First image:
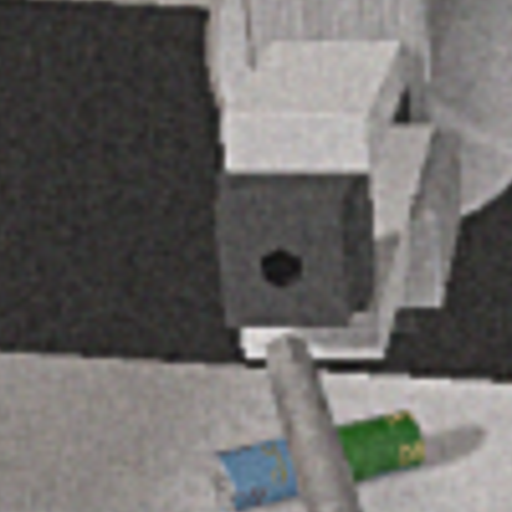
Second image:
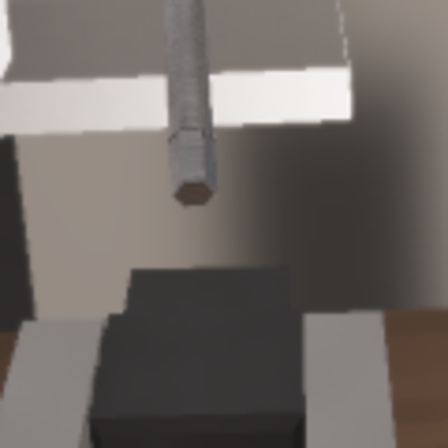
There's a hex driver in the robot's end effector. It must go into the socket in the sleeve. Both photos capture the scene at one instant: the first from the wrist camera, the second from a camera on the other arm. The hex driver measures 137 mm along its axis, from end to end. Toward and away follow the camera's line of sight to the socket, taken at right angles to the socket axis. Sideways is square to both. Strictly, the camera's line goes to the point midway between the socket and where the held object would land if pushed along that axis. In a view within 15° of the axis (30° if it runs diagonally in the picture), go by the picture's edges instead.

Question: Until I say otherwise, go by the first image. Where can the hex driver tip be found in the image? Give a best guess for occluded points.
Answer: (286, 352)

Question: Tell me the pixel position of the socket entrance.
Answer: (282, 268)

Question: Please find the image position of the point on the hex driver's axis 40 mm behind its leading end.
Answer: (328, 494)

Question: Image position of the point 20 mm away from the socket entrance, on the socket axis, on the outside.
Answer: (260, 315)

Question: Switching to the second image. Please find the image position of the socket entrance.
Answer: (213, 327)

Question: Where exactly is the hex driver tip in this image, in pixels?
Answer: (193, 194)

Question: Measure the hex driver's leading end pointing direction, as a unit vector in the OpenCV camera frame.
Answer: [0.14, 0.66, -0.74]

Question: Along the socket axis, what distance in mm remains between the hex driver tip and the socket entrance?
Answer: 24.5 mm

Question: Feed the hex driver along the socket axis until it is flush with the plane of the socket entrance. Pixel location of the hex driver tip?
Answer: (181, 302)

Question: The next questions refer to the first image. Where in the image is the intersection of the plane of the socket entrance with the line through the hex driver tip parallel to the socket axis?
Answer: (310, 292)

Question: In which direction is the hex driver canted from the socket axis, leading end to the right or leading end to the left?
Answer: left

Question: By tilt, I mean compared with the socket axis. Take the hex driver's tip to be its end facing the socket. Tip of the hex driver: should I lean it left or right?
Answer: Right.

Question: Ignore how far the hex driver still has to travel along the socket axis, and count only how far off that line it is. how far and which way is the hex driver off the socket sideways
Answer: 5.4 mm right

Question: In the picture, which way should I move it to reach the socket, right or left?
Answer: left

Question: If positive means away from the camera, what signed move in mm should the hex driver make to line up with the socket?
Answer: -1.8 mm

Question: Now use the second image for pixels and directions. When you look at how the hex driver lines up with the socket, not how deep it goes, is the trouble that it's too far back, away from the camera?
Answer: No
